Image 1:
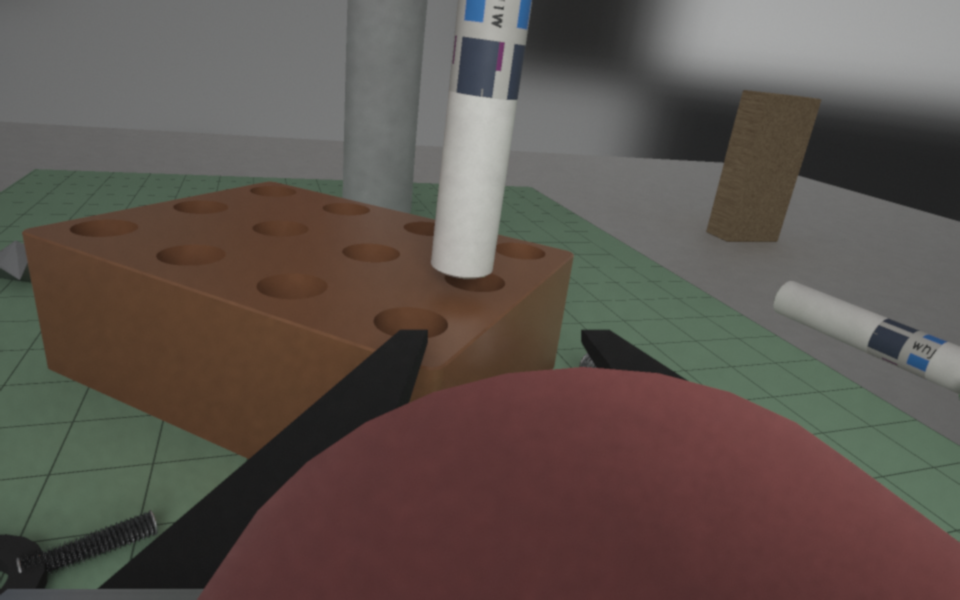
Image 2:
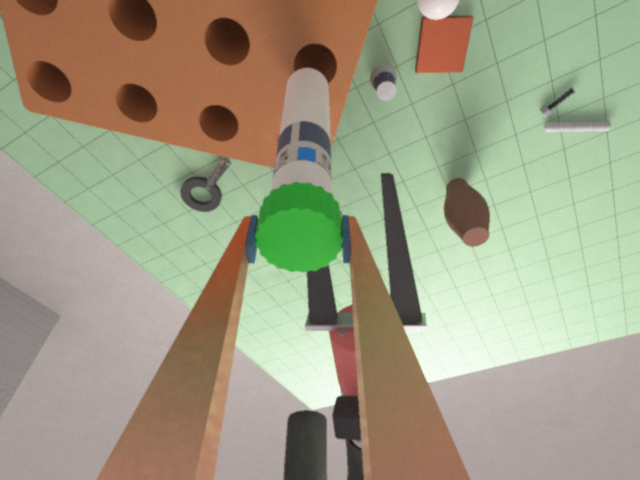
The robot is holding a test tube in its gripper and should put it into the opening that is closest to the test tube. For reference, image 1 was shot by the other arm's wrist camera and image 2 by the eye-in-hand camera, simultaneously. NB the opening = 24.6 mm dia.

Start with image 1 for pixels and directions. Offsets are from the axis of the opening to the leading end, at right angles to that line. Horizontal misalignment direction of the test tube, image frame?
left
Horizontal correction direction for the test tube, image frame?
right
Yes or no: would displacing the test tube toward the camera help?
No
